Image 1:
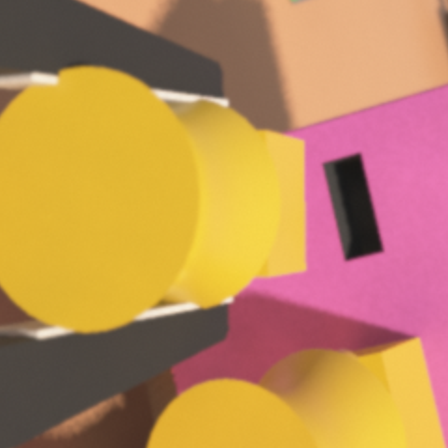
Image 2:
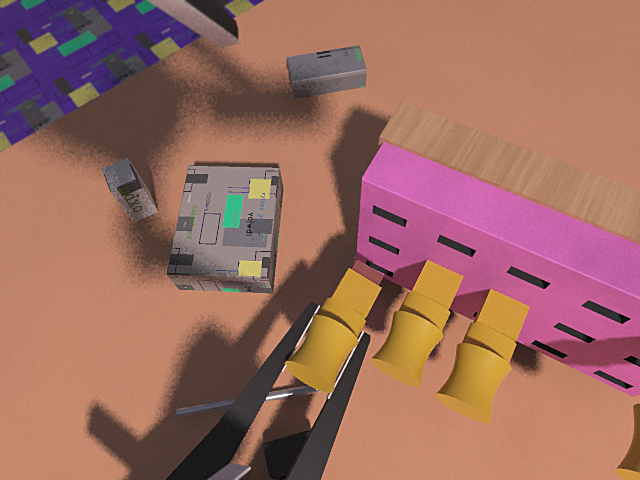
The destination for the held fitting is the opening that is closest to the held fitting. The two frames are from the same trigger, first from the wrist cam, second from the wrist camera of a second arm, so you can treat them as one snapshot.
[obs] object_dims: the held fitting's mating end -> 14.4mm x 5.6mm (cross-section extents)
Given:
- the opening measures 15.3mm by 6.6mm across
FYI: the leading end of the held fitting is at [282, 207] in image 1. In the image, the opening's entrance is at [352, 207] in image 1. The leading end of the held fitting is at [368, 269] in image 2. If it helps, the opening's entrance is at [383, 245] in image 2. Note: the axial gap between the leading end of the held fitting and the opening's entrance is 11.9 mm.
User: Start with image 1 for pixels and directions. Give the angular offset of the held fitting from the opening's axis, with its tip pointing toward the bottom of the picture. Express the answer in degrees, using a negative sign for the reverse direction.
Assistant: 1

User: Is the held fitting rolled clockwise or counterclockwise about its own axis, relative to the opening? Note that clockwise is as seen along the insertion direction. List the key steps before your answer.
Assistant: Across its tip, its midline runs from [281, 158] to [282, 255]
Matched to the opening, that would run from [271, 159] to [293, 254]
So it's rolled about 13° clockwise
Answer: clockwise

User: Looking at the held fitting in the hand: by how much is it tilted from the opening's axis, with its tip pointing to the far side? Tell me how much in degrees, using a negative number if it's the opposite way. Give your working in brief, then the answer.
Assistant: If it were straight, the held fitting would be seen about 25° from end-on
It's seen about 17° from end-on
Its tail end leans 25 - 17 = 8° to the near side, so its tip points to the far side
Answer: 8

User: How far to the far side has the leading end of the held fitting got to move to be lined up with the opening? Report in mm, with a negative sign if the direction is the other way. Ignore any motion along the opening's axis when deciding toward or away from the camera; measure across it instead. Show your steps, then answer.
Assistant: Image 1: tip at [282, 207], opening at [352, 207]
Image 2: tip at [368, 269], opening at [383, 245]
Let g be the gap along the axis, d the offset away from image 1's camera, and s the offset downward in image 1
s ≈ -0.3 mm
In image 1 it looks 9.9 mm out along the axis: 0.37 g + 0.93 d = 9.9
In image 2 it looks 13.3 mm out along the axis: 0.9 g + 0.43 d + 0.03 s = 13.3
Solving: g = 12.0 mm, d = 5.9 mm
Answer: -5.9
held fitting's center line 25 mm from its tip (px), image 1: [220, 204]
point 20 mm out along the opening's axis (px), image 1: [297, 208]
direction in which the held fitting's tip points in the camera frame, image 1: [0.21, 0.03, 0.98]
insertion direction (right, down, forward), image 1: [0.35, 0.01, 0.94]
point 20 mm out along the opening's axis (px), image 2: [364, 280]
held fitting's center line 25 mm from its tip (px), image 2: [345, 311]
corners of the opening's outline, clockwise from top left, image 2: [369, 235], [399, 249], [398, 255], [368, 241]
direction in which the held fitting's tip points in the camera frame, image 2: [0.48, -0.73, 0.49]
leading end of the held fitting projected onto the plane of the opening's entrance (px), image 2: [379, 249]
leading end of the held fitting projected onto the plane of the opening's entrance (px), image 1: [316, 206]
